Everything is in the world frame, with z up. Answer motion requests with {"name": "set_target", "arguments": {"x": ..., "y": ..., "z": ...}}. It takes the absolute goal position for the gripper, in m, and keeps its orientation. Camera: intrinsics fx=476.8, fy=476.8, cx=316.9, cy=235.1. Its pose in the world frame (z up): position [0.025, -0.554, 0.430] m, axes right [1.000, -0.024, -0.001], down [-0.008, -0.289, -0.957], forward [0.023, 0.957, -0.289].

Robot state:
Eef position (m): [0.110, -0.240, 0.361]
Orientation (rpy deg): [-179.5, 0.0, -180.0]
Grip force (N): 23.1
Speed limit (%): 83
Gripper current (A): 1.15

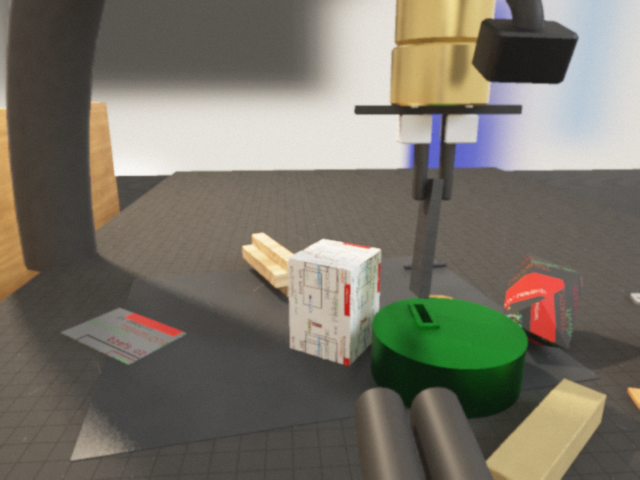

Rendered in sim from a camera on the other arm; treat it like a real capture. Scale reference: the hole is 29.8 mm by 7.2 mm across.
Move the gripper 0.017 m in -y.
{"name": "set_target", "arguments": {"x": 0.110, "y": -0.257, "z": 0.361}}
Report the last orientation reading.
[-179.5, 0.0, -180.0]
